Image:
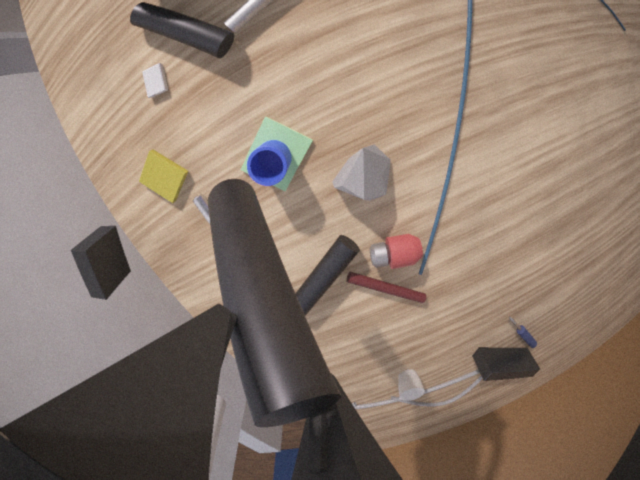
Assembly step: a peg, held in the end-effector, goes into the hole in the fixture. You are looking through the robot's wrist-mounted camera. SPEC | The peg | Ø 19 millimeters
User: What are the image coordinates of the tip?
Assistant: [232, 200]
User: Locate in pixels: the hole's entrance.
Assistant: [266, 166]
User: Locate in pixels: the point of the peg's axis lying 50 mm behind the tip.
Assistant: [261, 306]
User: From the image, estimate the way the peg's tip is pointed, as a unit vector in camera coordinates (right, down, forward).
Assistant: [-0.37, -0.63, 0.68]
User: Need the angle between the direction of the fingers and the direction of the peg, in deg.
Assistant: 27 degrees
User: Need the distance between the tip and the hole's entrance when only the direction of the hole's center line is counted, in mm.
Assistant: 62 mm
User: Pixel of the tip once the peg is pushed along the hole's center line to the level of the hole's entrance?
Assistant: [262, 164]
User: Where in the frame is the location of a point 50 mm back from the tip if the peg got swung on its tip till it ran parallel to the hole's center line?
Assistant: [174, 276]
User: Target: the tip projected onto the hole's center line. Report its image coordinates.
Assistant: [237, 203]
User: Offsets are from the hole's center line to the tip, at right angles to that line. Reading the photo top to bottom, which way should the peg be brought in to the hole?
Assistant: Toward the bottom
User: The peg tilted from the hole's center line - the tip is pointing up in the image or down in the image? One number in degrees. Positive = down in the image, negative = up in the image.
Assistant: -14
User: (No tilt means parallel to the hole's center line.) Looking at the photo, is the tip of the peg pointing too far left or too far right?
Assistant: It's pointing too far left.
